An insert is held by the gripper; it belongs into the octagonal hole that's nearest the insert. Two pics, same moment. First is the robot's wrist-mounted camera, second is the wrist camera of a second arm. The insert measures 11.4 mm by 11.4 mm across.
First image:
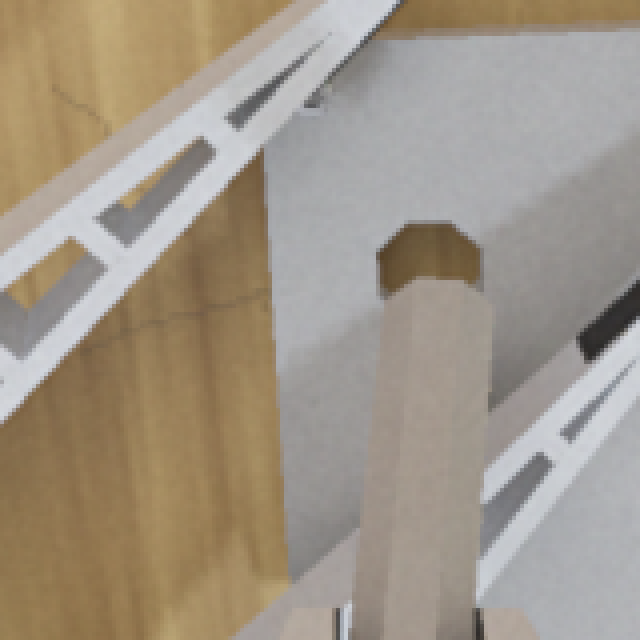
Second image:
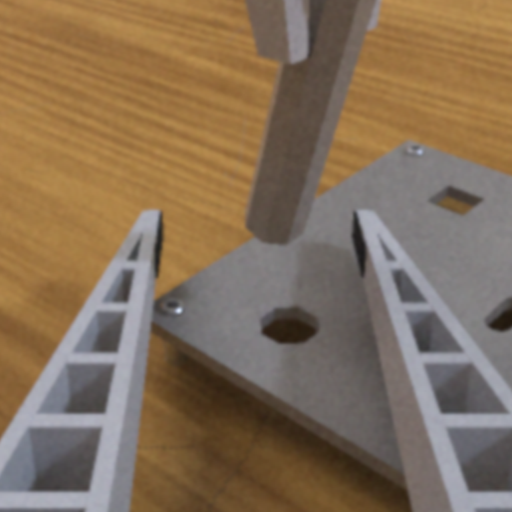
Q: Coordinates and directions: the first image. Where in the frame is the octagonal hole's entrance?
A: (429, 272)
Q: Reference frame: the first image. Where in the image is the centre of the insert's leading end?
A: (438, 316)
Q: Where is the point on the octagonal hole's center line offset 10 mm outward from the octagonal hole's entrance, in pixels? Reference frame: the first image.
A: (432, 308)
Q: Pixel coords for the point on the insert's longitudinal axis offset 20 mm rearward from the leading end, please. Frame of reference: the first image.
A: (427, 452)
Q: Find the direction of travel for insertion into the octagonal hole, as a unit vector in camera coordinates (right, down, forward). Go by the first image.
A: [0.00, -0.55, 0.83]
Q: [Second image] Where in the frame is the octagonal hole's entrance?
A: (289, 324)
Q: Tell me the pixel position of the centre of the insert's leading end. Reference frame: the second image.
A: (273, 223)
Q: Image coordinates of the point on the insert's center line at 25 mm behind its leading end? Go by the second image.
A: (298, 131)
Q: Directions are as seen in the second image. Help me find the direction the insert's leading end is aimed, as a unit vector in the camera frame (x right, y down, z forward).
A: [-0.14, 0.63, 0.76]
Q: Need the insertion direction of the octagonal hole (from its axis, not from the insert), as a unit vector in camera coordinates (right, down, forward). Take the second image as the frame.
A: [0.02, 0.83, 0.56]
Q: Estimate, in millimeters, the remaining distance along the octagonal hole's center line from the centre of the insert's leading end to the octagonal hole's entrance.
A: 23 mm
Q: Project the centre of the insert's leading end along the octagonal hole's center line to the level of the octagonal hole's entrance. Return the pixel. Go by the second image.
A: (272, 314)
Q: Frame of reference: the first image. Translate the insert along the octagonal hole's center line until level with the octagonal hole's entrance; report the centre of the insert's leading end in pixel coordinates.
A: (430, 233)
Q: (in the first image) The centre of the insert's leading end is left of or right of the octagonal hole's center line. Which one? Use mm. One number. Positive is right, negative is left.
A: 1
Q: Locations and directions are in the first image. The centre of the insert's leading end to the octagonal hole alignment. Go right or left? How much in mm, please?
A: 1 mm left
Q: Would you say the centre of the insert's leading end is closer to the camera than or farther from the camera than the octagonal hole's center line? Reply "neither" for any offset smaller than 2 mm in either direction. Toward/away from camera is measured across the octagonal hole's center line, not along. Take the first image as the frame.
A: Closer
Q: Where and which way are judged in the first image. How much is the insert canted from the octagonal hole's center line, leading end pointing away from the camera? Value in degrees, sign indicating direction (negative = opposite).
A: -17
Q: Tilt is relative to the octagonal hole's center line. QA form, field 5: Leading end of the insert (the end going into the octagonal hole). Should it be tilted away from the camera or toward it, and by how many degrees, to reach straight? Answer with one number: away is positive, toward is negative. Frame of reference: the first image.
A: 17°
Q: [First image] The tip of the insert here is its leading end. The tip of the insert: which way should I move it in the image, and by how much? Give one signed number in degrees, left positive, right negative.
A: 7°
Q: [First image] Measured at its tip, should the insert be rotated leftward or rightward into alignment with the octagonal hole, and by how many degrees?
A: Leftward, 7°
